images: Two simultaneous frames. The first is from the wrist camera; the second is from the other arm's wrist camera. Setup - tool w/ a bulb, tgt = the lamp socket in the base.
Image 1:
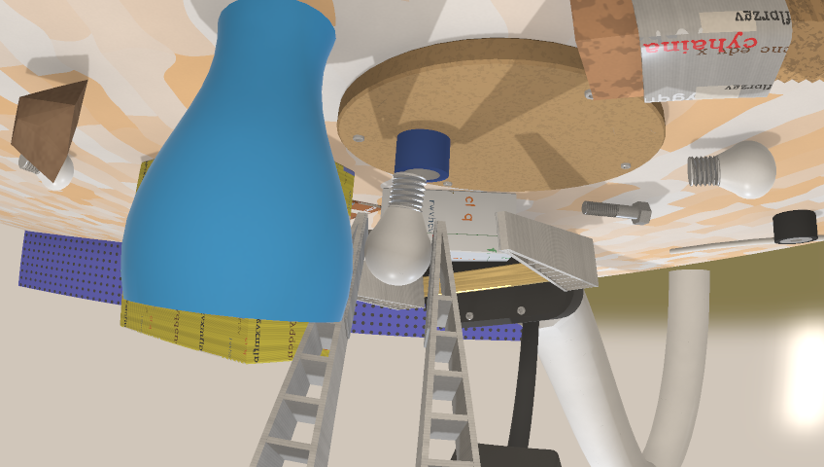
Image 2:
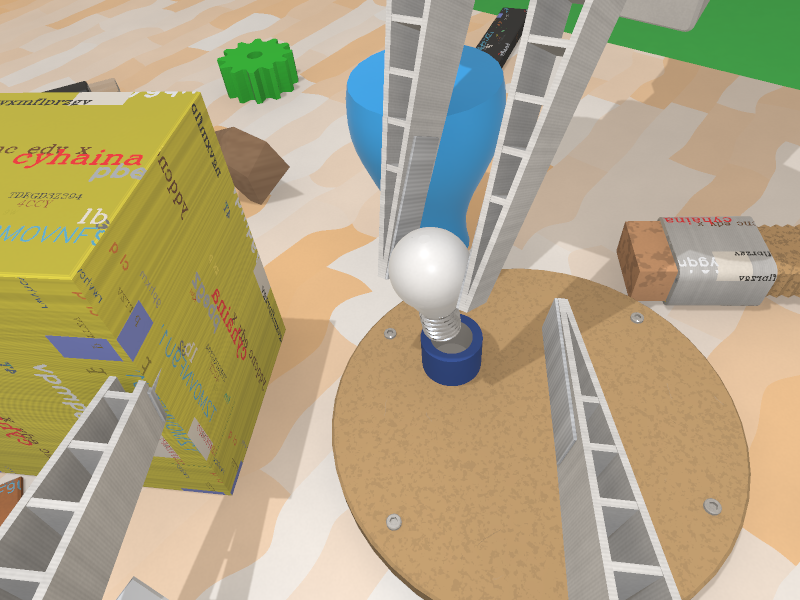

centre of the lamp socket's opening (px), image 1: (421,174)
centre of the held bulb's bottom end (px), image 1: (410,176)
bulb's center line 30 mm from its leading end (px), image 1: (396,263)
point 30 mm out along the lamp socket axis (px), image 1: (415,261)
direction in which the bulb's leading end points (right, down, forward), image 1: [0.16, -0.98, 0.09]
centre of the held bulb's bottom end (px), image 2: (442,327)
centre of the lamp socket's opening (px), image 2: (451,336)
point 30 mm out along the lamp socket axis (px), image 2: (451,267)
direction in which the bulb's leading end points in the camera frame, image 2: [0.19, 0.64, 0.74]
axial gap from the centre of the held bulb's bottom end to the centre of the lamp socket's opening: 1.2 mm
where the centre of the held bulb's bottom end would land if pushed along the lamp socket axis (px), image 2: (442,329)
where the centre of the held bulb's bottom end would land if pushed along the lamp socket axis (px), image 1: (410,173)
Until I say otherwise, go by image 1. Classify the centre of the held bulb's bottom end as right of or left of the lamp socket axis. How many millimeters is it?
left, 3.8 mm
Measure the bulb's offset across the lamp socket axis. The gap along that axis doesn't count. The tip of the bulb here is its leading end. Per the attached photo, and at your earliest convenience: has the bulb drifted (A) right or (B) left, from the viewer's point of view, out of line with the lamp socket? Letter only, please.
B
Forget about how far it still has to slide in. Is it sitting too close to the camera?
Yes
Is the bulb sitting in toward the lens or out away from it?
in
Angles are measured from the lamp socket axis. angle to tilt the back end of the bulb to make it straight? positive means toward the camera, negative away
+4.0°
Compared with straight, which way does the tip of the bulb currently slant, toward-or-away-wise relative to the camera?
Toward the camera
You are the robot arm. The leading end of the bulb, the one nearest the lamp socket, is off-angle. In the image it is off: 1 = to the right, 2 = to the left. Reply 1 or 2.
1
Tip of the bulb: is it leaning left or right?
Right.
